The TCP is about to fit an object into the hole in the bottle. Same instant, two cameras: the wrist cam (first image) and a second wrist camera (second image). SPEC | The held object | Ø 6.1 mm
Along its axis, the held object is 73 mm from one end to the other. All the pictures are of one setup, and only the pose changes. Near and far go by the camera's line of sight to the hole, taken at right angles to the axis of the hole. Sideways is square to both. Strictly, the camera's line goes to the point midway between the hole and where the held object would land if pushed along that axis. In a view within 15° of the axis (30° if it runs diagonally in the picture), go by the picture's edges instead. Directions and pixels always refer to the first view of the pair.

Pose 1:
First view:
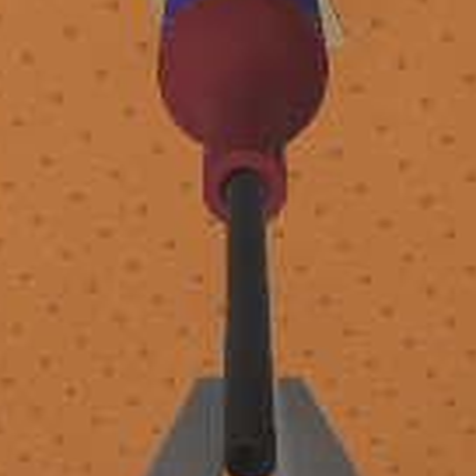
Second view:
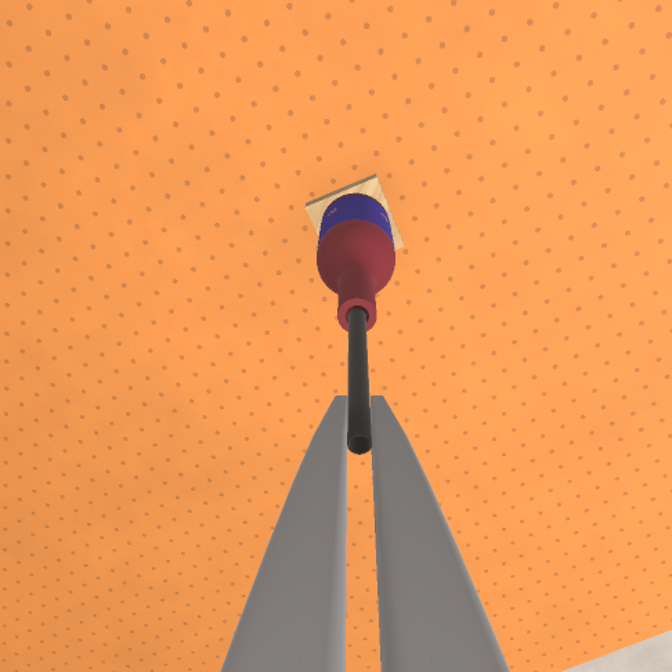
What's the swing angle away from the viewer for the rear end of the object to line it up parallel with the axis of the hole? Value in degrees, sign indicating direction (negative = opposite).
0

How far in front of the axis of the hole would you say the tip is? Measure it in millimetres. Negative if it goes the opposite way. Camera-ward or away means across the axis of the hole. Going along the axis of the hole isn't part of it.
0

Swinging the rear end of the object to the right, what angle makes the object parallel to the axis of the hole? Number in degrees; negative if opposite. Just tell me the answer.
0

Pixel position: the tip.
[245, 191]

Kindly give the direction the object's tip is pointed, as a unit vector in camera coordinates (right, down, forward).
[0.00, -0.46, 0.89]

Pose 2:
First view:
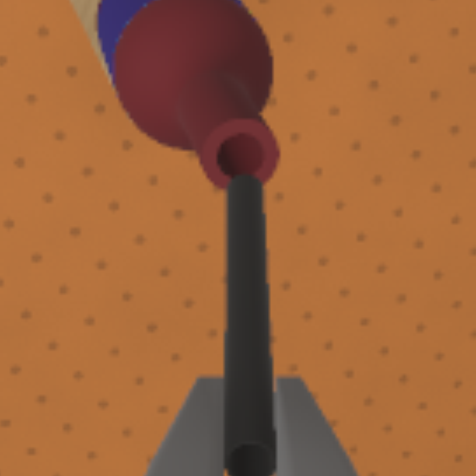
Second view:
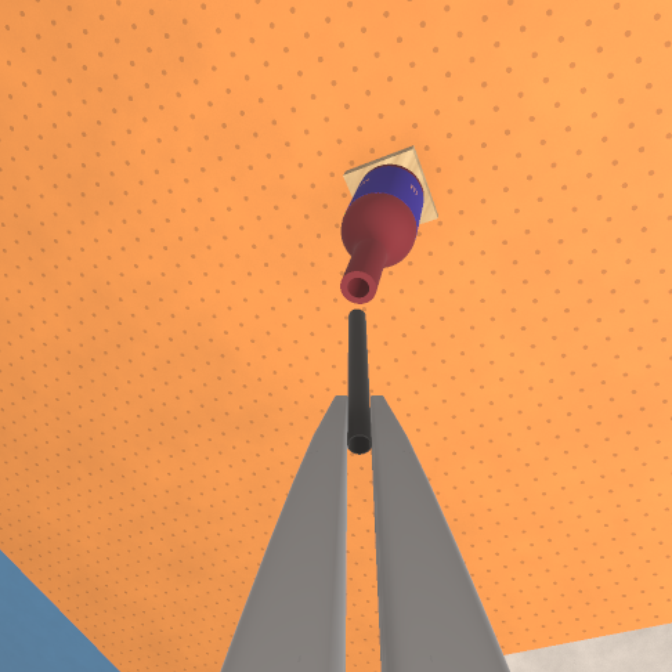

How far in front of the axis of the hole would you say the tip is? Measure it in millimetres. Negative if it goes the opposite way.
2

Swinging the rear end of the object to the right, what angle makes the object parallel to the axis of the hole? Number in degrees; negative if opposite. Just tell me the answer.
11

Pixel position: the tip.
[245, 191]

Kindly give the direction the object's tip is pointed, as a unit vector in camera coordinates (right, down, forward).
[0.00, -0.46, 0.89]
